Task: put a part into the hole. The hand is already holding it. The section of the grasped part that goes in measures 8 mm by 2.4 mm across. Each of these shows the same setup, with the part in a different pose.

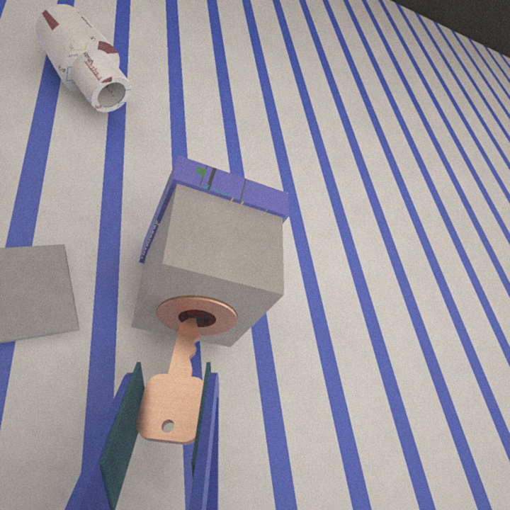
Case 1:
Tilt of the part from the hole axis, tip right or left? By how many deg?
5° right
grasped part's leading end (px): (192, 319)
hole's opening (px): (197, 318)
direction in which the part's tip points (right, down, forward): [0.11, -0.78, 0.61]
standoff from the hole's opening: 0 mm

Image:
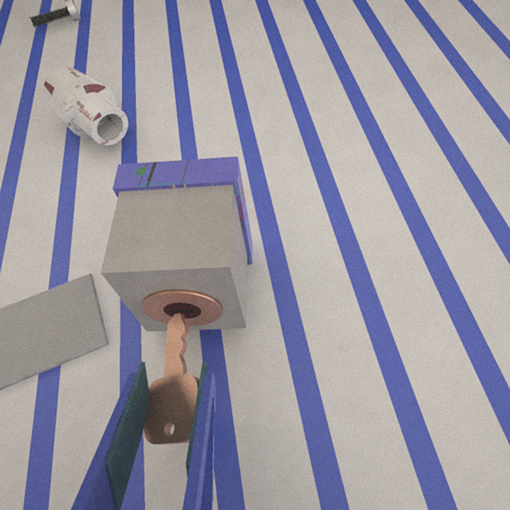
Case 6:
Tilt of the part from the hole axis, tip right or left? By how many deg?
2° left
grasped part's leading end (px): (179, 314)
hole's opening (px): (182, 310)
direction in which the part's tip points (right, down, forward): [-0.03, -0.88, 0.48]
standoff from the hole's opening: 3 mm
